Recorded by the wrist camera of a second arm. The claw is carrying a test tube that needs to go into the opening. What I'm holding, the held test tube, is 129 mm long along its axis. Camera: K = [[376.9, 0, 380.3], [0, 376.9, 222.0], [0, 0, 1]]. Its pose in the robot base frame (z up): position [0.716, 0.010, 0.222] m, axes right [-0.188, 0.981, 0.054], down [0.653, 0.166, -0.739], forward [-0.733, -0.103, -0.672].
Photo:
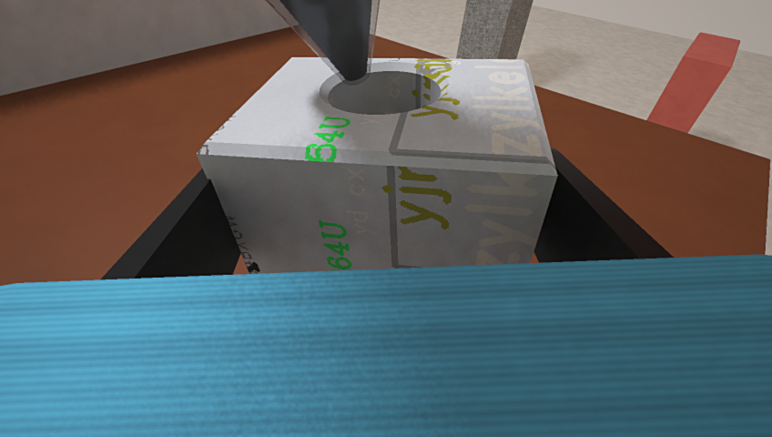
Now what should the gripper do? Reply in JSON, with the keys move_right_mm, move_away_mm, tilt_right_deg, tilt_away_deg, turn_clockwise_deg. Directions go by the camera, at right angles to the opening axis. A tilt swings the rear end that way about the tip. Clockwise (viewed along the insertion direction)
{"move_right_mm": 5.5, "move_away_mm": -2.9, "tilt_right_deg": 11, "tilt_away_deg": 8, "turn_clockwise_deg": 0}

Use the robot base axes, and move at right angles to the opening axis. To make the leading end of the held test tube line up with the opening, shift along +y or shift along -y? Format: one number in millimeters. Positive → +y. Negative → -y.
6

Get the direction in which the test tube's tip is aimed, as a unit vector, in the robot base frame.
[-0.19, 0.26, -0.95]

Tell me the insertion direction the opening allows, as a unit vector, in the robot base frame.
[-0.02, 0.11, -0.99]

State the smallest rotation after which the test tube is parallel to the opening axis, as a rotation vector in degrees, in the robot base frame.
[-9, -10, -1]

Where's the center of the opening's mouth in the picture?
(383, 85)

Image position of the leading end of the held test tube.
(356, 77)

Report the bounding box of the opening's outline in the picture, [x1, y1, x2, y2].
[327, 64, 441, 110]

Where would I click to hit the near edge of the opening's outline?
(387, 110)

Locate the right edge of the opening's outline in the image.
(440, 80)

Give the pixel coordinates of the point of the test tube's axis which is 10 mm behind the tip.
(341, 29)

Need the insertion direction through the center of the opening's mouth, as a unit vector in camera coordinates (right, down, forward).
[0.06, 0.74, 0.67]

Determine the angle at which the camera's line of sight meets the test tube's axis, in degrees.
62

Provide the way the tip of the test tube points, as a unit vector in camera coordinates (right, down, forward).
[0.24, 0.62, 0.75]

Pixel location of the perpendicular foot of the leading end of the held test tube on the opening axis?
(383, 81)

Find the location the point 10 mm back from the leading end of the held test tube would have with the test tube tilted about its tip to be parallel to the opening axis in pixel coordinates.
(351, 25)

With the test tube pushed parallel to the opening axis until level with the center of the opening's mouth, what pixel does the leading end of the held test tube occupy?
(356, 81)

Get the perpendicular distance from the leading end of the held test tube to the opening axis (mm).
6
